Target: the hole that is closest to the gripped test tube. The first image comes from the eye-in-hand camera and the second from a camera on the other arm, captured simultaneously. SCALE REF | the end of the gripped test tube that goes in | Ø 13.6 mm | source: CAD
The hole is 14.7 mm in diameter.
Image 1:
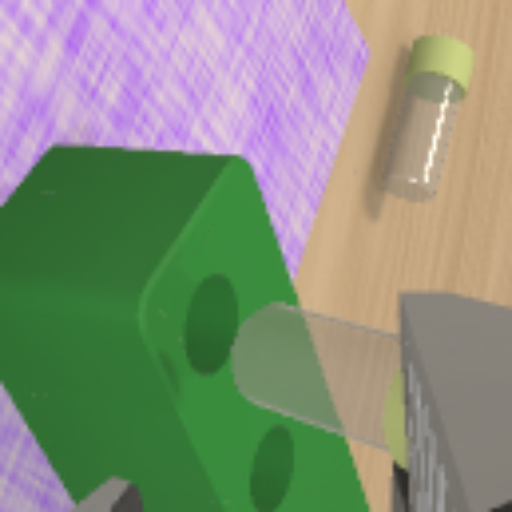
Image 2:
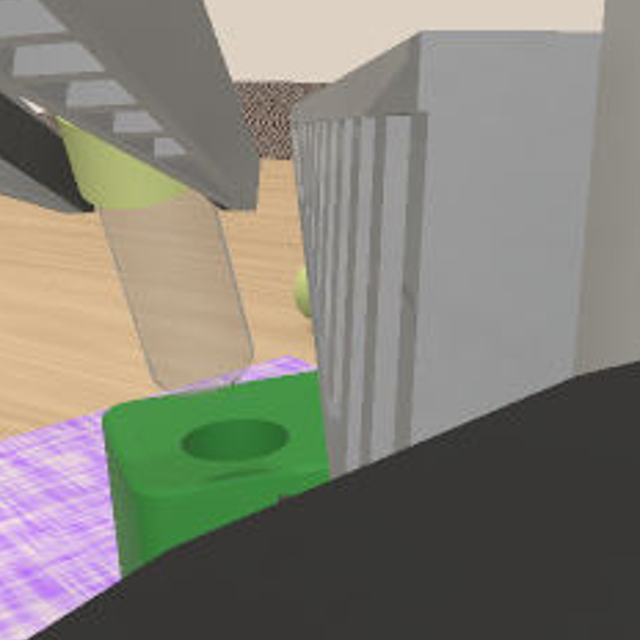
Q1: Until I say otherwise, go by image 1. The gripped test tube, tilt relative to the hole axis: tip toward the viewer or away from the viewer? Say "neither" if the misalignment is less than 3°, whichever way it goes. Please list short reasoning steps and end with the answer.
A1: If it were straight, the gripped test tube would be seen about 62° from end-on
It's seen about 43° from end-on
Its rear end leans 62 - 43 = 19° toward the viewer, so its tip points away from the viewer
So: Away
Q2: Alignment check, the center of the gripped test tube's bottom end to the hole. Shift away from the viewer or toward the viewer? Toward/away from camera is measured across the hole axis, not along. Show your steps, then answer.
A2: Image 1: tip at (267, 353), hole at (212, 325)
Image 2: tip at (203, 364), hole at (235, 439)
Let g be the gap along the axis, d the offset away from image 1's camera, and s the offset downward in image 1
s ≈ 2.6 mm
In image 1 it looks 7.7 mm out along the axis: 0.86 g + 0.51 d = 7.7
In image 2 it looks -3.1 mm across the axis (right is positive): 0.62 d + 0.78 s = -3.1
Solving: g = 13.9 mm, d = -8.3 mm
So: Away
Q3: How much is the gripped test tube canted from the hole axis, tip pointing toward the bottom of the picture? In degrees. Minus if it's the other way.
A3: -6
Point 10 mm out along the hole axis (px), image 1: (274, 334)
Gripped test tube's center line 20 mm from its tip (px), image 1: (375, 387)
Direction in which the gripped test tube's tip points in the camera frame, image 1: [-0.64, -0.17, 0.75]
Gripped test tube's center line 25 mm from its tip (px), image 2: (155, 200)
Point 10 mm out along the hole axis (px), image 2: (228, 369)
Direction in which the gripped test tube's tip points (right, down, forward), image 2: [0.25, 0.82, 0.52]
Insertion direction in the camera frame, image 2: [0.11, 0.97, 0.22]
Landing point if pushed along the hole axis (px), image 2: (213, 465)
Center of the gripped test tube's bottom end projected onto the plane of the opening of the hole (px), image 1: (179, 339)
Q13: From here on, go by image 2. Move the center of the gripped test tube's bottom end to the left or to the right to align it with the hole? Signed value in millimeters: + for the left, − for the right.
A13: -3.2
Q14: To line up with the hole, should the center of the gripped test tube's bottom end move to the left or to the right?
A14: Right
